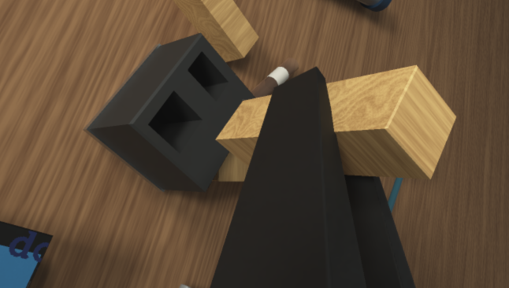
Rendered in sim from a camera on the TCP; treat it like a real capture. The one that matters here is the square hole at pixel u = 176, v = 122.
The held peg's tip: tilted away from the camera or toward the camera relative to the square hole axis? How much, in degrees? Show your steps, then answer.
If it were straight, the held peg would be seen about 43° from end-on
It's seen about 30° from end-on
Its rear end leans 43 - 30 = 13° toward the camera, so its tip points away from the camera
Final answer: Away, 13°

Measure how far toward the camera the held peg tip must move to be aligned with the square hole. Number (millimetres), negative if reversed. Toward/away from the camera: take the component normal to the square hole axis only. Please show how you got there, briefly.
Tip at [246, 135], square hole at [176, 122]
Gap along the axis ≈ 42.5 mm
Pushed straight in, it lands at [191, 138]
Its miss has a component of 13.5 px away from the camera
Scale that way ≈ 1.61 px/mm
Offset = 13.5 / 1.61 = 8.4 mm
Final answer: 8.4

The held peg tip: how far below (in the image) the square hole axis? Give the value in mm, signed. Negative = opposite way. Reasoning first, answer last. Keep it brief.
Tip at [246, 135], square hole at [176, 122]
Gap along the axis ≈ 42.5 mm
Pushed straight in, it lands at [191, 138]
Its miss has a component of 18.1 px down in the image
Scale that way ≈ 1.9 px/mm
Offset = 18.1 / 1.9 = 9.5 mm
Final answer: 9.5

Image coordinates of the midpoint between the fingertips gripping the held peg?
[322, 110]

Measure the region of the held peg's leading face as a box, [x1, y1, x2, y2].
[216, 102, 273, 168]

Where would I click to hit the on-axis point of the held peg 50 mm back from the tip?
[313, 130]

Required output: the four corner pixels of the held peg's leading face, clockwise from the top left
[242, 102], [273, 131], [250, 168], [216, 139]

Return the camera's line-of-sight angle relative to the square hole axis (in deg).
34°

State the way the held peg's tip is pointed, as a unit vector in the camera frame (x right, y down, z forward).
[-0.59, 0.08, 0.80]

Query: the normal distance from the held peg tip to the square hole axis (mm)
12.7 mm
